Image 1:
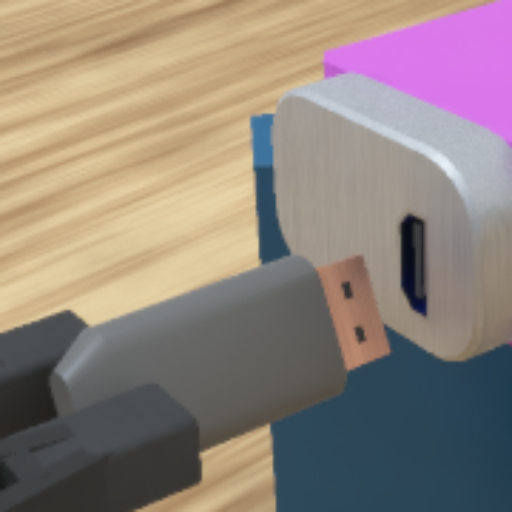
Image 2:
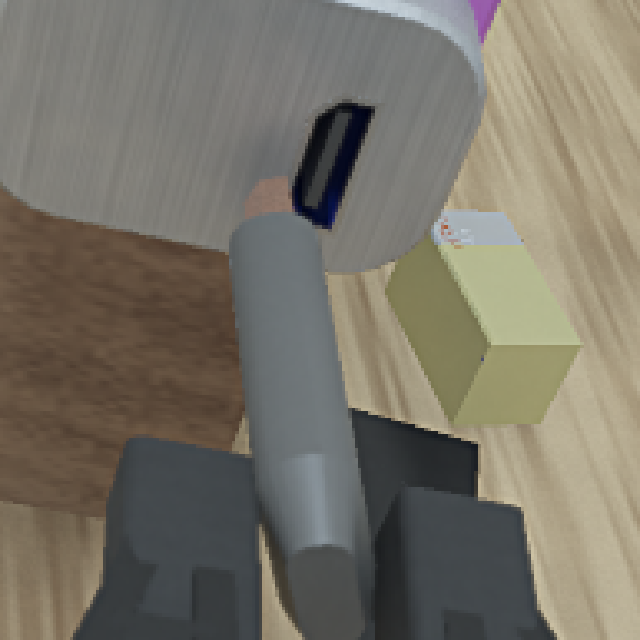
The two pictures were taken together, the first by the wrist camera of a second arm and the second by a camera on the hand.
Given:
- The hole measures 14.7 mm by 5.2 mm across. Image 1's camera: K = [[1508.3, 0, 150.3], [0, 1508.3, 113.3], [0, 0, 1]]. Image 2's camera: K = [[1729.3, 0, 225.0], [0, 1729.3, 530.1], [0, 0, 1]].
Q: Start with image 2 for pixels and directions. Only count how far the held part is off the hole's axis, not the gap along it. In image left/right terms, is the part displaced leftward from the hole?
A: Yes
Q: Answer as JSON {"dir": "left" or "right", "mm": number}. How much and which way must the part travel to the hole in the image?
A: {"dir": "right", "mm": 5.4}
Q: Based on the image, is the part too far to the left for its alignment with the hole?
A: Yes
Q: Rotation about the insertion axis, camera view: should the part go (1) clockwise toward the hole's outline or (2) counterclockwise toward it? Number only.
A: 1
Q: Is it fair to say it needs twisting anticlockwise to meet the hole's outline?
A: No
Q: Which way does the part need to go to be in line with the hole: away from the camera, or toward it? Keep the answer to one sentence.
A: It needs to go toward the camera.
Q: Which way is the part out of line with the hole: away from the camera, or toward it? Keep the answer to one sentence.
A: It is out of line away from the camera.
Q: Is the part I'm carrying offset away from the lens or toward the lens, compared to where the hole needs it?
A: It's offset away from the lens.
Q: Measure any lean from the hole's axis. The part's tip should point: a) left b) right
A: b
